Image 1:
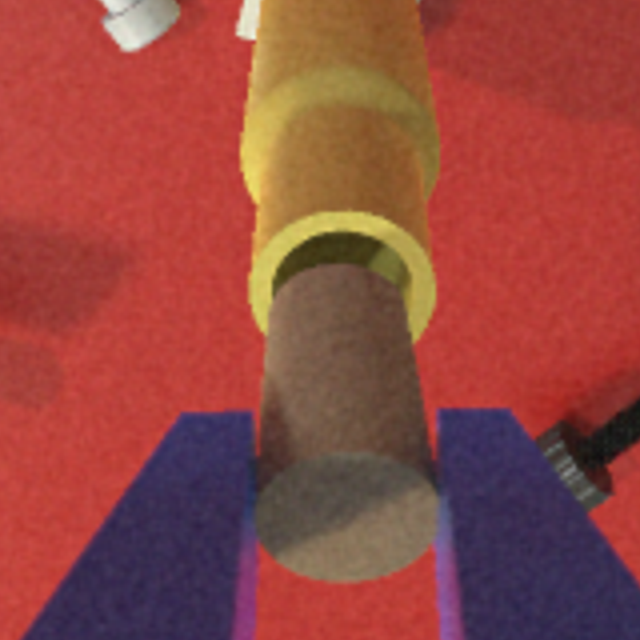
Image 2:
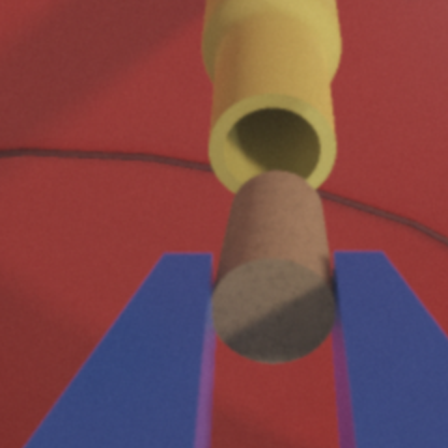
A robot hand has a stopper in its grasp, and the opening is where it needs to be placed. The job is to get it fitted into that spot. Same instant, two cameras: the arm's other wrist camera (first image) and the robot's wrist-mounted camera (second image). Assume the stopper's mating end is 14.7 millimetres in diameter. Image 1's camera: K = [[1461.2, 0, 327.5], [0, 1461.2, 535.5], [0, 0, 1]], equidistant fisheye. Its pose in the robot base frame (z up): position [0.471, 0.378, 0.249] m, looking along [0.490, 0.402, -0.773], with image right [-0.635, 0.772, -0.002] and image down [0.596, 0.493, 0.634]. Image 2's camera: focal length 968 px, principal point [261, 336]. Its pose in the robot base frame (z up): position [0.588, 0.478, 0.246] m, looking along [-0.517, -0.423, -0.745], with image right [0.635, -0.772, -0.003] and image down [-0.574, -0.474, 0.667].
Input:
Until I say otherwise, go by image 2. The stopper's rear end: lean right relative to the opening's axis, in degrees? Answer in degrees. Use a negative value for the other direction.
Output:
-1

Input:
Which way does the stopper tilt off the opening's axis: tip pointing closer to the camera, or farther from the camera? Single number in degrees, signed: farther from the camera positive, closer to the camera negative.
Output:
+7

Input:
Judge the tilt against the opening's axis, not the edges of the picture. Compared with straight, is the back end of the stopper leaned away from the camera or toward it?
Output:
Toward the camera

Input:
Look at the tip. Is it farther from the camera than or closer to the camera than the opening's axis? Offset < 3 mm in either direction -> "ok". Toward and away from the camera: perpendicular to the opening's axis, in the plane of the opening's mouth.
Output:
Farther

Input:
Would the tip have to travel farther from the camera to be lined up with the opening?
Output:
No

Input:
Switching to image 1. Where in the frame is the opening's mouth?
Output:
[342, 293]

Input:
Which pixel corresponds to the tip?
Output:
[337, 320]

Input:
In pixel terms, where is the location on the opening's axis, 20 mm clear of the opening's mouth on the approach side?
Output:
[344, 401]

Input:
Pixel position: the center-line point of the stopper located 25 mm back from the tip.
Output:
[346, 505]

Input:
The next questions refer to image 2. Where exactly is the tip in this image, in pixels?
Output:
[276, 213]

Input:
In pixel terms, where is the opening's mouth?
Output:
[272, 151]

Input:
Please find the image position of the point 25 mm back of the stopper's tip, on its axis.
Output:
[273, 305]

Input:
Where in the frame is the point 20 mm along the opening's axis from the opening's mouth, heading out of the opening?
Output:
[273, 227]

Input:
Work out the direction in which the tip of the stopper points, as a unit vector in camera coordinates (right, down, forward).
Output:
[0.03, -0.57, 0.82]

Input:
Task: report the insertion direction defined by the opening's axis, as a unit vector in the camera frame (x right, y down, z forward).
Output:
[0.00, -0.67, 0.74]

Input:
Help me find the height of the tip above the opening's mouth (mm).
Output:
11.3 mm

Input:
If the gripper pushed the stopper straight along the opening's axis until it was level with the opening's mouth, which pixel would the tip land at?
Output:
[275, 171]

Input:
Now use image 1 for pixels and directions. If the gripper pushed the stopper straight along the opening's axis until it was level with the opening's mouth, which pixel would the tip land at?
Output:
[337, 263]

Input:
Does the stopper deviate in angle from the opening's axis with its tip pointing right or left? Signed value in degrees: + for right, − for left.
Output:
-1

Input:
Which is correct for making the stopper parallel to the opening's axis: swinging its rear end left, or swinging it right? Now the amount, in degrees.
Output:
Left, 1 deg
